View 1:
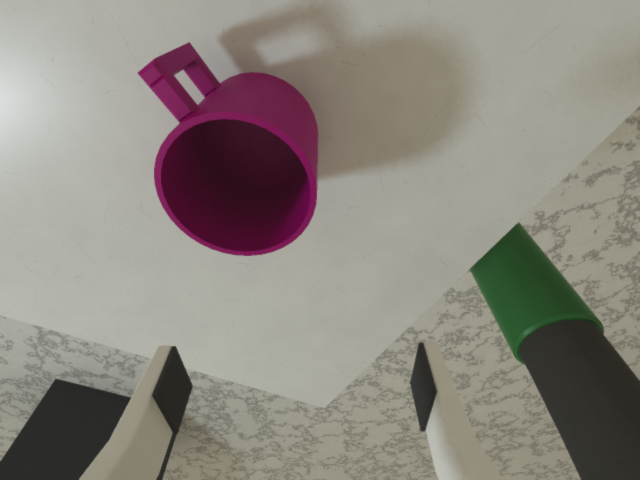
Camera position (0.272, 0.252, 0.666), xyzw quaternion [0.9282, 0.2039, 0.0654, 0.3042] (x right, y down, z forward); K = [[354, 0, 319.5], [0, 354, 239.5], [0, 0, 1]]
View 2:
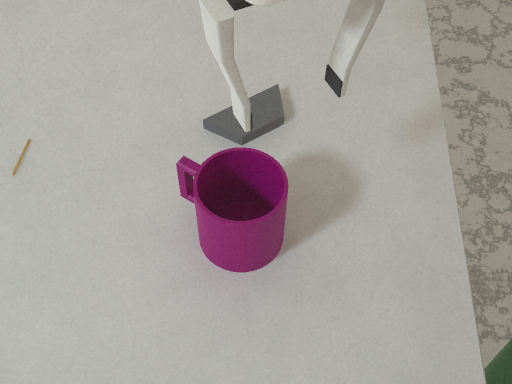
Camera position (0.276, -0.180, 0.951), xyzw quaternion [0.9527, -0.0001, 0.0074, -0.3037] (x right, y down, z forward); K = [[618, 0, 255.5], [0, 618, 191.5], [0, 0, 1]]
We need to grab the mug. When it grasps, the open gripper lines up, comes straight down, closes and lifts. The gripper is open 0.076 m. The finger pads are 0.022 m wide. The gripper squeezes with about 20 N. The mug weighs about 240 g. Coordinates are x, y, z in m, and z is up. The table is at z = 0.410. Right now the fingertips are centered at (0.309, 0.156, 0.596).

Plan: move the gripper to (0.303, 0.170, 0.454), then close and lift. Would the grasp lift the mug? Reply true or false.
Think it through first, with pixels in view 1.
Open fingertips: (251, 154) and (371, 151)
Their height above the table: 0.044 m
Way in: clear.
The fingers overlap it by 0.044 m from their tips.
Width at the pads: 0.005 m
Once gripped, the pads press on it about 5° from head-on.
Weight: about 240 g
Center of mass: (246, 148), 0.044 m horizontally from the middle of where it's gripped
The pads can hold that.
Answer: true

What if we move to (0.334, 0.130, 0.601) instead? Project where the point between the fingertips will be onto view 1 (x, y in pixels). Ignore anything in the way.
(334, 430)

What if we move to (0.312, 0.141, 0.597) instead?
(292, 393)
